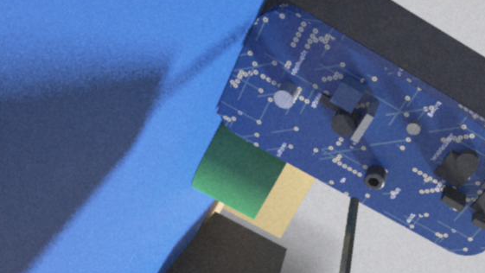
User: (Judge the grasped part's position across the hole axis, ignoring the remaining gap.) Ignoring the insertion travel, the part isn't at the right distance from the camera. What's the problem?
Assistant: It's too far from the camera.

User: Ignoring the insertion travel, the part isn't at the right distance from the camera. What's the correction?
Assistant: Bring it closer to the camera.

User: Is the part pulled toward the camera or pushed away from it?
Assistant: pushed

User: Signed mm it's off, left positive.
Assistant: 4 mm

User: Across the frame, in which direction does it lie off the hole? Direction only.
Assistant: left

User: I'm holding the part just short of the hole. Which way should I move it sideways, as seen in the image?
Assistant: Right.

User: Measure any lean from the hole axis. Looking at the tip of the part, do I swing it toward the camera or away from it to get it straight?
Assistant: Toward

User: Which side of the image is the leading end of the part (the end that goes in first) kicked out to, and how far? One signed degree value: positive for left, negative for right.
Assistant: 8°

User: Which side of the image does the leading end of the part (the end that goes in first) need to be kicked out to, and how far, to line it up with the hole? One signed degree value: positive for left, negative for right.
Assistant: -8°
